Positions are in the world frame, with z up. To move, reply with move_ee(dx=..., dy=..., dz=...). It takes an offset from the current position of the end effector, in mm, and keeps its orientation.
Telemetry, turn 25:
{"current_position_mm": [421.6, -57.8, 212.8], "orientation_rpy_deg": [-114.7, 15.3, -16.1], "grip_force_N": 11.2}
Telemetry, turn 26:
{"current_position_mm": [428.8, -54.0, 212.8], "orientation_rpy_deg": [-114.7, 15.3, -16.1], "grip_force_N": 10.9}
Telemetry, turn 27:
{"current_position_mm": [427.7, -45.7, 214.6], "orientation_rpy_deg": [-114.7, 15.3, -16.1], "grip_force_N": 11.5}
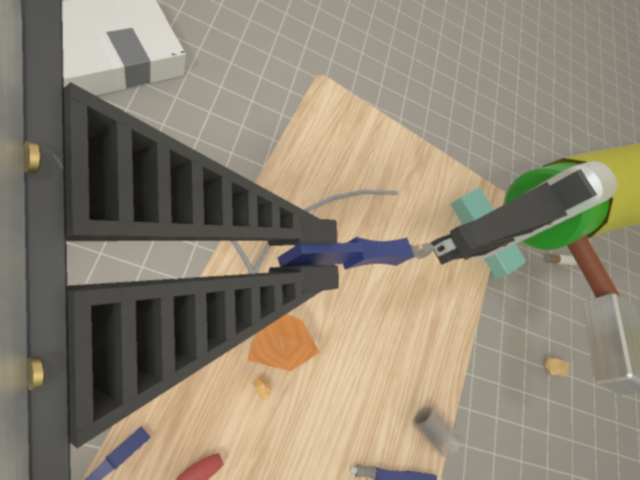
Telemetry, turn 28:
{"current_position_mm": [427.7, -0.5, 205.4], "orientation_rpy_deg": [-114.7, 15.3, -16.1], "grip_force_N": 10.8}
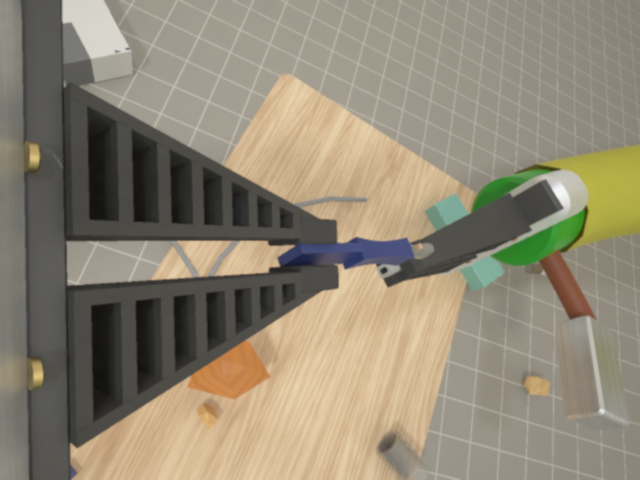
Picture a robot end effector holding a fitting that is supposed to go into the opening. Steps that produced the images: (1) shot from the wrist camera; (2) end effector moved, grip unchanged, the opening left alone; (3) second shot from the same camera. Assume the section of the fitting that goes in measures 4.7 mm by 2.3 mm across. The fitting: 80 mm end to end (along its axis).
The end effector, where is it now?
[427.7, -0.5, 205.4]
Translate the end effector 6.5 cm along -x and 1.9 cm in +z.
move_ee(dx=-65.0, dy=0.0, dz=19.0)
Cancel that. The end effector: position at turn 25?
[421.6, -57.8, 212.8]
